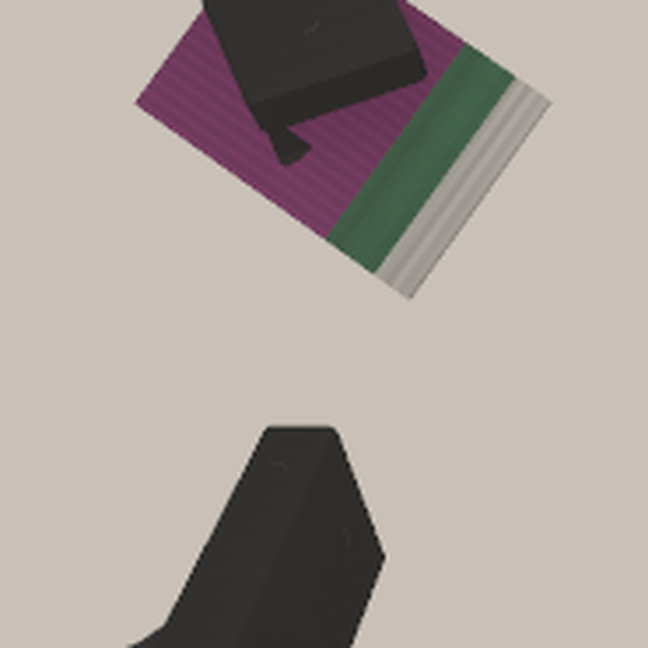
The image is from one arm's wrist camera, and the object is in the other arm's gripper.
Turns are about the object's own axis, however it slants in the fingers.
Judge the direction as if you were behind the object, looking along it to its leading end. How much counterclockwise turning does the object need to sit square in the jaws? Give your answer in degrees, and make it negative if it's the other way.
18.1
